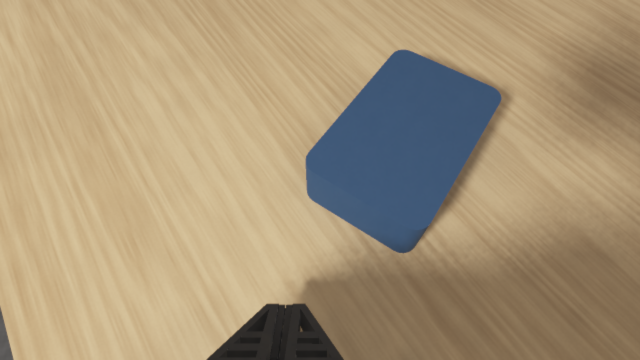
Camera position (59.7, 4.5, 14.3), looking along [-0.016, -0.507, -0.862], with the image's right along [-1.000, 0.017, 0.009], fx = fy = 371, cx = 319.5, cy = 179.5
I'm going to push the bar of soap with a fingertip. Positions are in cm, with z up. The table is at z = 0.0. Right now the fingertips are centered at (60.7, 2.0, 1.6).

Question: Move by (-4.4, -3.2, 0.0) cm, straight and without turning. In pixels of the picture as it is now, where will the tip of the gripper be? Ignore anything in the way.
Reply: (407, 221)

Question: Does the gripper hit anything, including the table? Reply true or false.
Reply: true
